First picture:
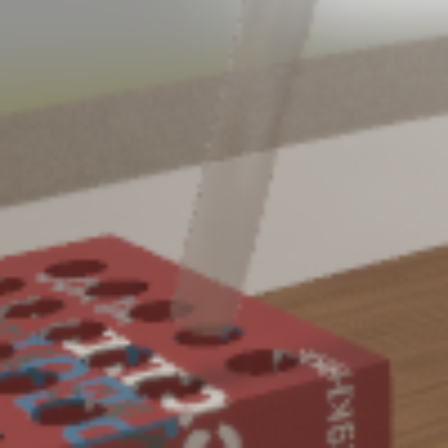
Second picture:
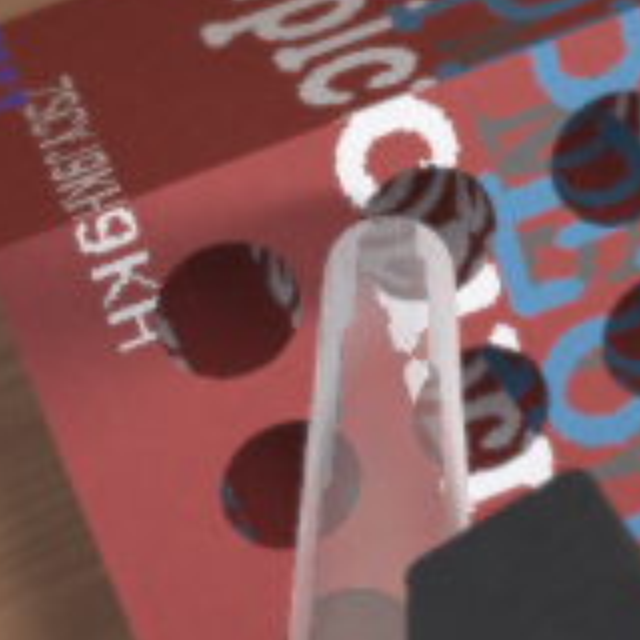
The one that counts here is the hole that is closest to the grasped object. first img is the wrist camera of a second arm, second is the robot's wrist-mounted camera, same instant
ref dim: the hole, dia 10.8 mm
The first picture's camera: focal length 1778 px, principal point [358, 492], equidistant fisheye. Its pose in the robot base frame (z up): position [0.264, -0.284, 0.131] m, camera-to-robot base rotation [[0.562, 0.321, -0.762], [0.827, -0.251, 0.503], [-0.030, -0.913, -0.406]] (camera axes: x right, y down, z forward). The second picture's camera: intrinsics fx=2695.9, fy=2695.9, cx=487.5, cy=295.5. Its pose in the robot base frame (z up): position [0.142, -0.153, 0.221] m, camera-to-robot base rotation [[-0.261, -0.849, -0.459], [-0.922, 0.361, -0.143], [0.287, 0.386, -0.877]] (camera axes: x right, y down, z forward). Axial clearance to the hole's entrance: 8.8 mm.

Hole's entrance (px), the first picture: [167, 386]
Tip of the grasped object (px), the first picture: [200, 323]
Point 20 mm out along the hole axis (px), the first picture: [157, 248]
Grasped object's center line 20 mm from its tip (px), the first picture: [233, 187]
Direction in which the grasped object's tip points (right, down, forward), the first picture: [-0.25, 0.87, 0.42]
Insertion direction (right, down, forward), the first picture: [0.03, 0.91, 0.41]
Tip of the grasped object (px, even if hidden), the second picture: [389, 274]
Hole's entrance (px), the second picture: [426, 234]
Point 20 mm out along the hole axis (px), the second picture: [507, 345]
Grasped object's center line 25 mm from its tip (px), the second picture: [387, 395]
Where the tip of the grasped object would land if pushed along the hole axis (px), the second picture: [358, 228]
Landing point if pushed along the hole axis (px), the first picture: [204, 383]
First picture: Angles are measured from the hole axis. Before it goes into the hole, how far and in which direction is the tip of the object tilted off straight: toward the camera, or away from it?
3.3° away from the camera
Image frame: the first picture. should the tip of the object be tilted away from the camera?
no
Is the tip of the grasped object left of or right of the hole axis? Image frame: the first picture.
Right
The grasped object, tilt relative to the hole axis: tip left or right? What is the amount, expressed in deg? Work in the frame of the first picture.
15.9° left
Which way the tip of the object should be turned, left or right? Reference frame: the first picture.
It should be turned to the right.
